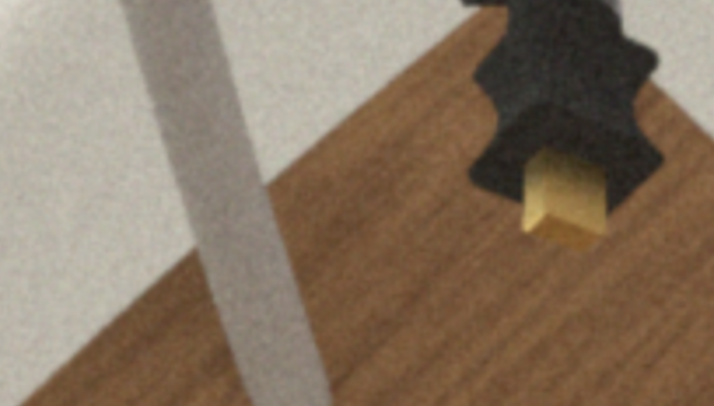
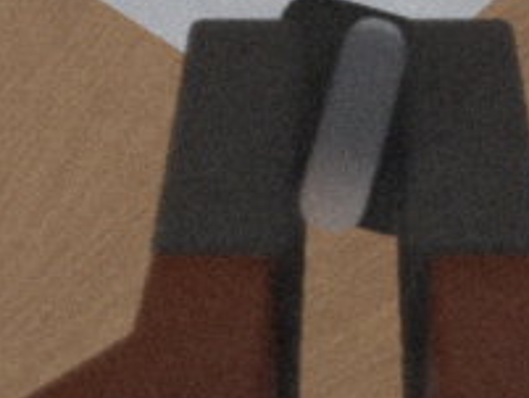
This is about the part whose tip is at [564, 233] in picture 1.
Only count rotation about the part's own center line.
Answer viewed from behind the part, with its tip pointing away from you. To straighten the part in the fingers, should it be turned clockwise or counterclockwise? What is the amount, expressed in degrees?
counterclockwise, 16 deg
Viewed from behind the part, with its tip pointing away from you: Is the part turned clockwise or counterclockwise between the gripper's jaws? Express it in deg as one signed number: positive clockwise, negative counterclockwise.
16
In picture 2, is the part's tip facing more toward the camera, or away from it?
away
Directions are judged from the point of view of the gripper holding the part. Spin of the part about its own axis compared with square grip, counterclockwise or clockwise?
clockwise
